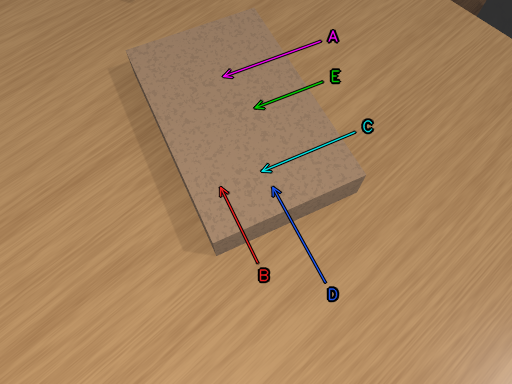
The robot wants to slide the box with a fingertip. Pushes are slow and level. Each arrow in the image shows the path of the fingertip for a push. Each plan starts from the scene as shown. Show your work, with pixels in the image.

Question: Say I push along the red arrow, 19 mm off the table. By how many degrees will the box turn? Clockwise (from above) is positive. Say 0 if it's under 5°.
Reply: Center of mass: (237, 118)
Path: (257, 262) to (220, 187)
Looking along the push, its line passes 35 mm left of the center of mass.
Pushing on the left turns it clockwise.
Answer: 10

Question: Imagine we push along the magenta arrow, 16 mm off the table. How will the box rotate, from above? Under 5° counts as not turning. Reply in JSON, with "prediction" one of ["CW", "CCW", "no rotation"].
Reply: Center of mass: (237, 118)
Path: (320, 41) to (223, 76)
Looking along the push, its line passes 40 mm right of the center of mass.
Pushing on the right turns it counterclockwise.
Answer: {"prediction": "CCW"}
